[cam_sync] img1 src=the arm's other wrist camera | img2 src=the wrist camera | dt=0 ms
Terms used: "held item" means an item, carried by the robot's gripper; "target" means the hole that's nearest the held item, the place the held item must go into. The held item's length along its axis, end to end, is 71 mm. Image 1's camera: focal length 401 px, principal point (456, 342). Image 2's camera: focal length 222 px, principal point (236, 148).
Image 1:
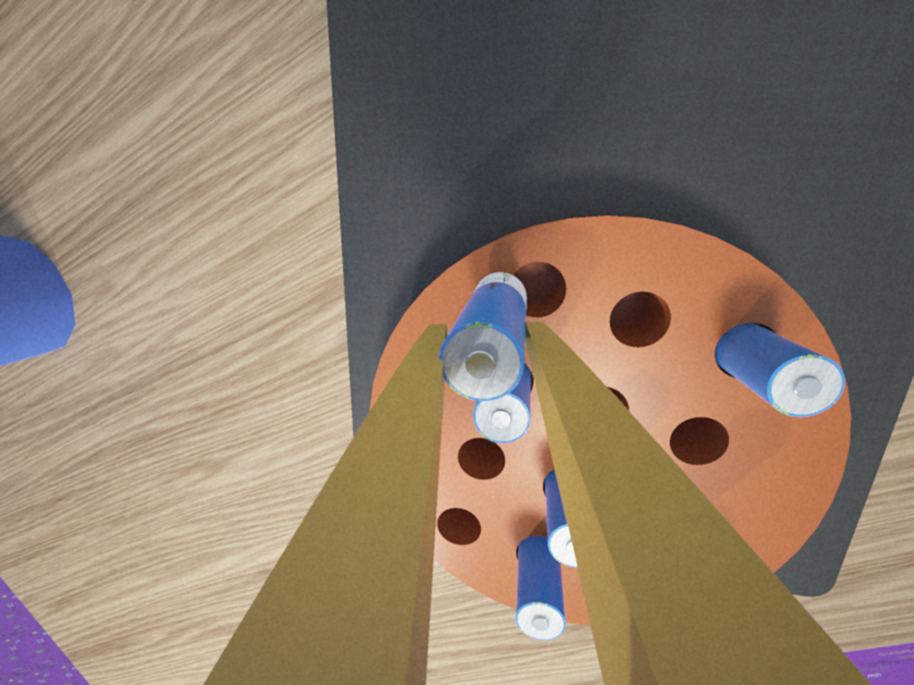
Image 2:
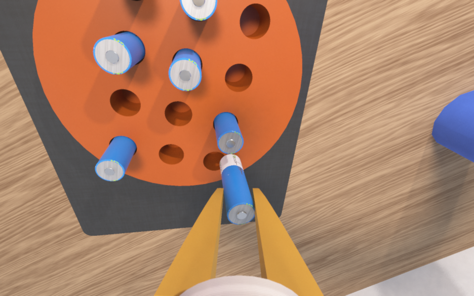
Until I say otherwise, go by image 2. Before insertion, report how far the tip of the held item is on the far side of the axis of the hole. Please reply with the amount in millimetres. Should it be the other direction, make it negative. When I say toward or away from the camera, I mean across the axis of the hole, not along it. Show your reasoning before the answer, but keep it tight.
Tip at (230, 163), hole at (214, 161)
Gap along the axis ≈ 8.1 mm
Pushed straight in, it lands at (229, 158)
Its miss has a component of 0.3 px closer to the camera
Scale that way ≈ 0.81 px/mm
Offset = 0.3 / 0.81 = 0.4 mm
So: -0.4
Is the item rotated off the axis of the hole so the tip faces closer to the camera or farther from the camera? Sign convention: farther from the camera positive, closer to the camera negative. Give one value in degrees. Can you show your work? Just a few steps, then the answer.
Tip at (230, 163)
50 mm back along its center line: (237, 196)
If it were straight, that would be at (238, 198)
The difference has a component of 2.3 px closer to the camera
At about 0.91 px/mm, that's 2.3 / 0.91 = 2.5 mm
Its tail end leans asin(2.5 / 50) = 3° that way, so its tip points farther from the camera
So: 3
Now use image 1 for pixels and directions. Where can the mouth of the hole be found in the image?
(537, 290)
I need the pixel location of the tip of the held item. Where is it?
(500, 298)
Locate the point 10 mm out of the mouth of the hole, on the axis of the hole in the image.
(537, 294)
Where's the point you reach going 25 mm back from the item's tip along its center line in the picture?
(495, 314)
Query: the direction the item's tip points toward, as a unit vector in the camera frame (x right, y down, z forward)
[0.17, -0.33, 0.93]
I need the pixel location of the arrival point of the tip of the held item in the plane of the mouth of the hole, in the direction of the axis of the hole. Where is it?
(501, 294)
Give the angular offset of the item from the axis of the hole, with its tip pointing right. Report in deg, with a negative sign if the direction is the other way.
-1
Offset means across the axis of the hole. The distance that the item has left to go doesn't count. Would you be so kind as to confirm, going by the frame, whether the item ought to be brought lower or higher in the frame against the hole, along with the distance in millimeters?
Higher, 2.3 mm
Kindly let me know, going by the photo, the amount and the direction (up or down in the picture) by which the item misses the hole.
Down, 2.3 mm
